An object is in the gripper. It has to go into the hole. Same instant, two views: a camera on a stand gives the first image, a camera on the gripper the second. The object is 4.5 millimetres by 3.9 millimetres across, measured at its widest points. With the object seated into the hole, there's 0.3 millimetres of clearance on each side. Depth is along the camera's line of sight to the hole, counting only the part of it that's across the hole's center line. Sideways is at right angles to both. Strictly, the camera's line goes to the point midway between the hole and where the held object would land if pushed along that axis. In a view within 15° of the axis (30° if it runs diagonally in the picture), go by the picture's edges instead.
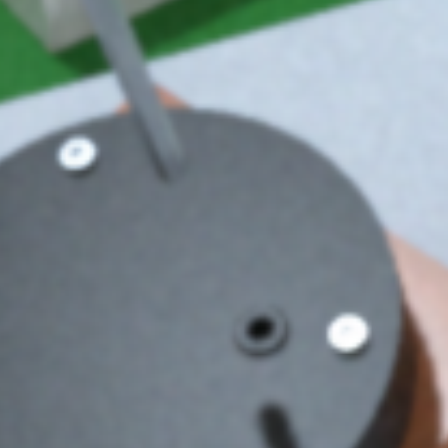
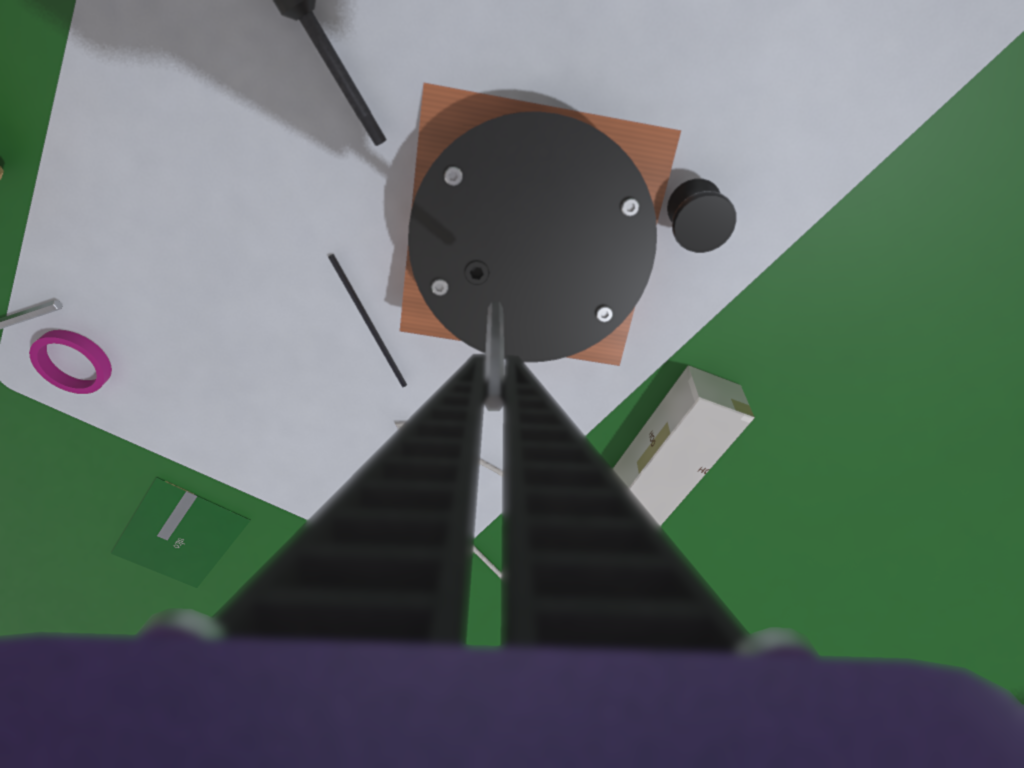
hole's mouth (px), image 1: [260, 329]
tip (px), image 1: [174, 172]
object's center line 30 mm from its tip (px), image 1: [117, 39]
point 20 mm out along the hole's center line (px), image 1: [232, 258]
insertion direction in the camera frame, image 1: [0.15, 0.52, 0.84]
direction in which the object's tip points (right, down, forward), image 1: [0.17, 0.53, 0.83]
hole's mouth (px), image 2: [476, 273]
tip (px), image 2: [495, 307]
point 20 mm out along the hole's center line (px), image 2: [473, 288]
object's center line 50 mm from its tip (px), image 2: [494, 375]
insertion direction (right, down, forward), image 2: [0.00, -0.41, 0.91]
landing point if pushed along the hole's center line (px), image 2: [498, 278]
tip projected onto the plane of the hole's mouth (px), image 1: [226, 302]

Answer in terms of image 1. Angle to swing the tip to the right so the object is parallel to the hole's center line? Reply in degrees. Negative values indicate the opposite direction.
-0.5

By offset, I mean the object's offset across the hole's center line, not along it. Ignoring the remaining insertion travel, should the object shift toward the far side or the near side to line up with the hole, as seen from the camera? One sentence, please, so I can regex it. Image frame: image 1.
It should shift toward the near side.

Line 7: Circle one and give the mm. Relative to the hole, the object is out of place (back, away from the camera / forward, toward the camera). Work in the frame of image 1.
Back, away from the camera, 6.9 mm

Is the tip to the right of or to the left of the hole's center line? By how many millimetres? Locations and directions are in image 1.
left, 3.3 mm

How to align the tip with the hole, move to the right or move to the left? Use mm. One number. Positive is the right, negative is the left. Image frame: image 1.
+3.3

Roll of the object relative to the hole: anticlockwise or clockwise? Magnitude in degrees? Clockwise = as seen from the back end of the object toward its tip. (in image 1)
anticlockwise, 6.7°

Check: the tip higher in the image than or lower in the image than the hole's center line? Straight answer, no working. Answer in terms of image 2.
lower

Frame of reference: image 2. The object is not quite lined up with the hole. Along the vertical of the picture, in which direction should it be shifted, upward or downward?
Upward
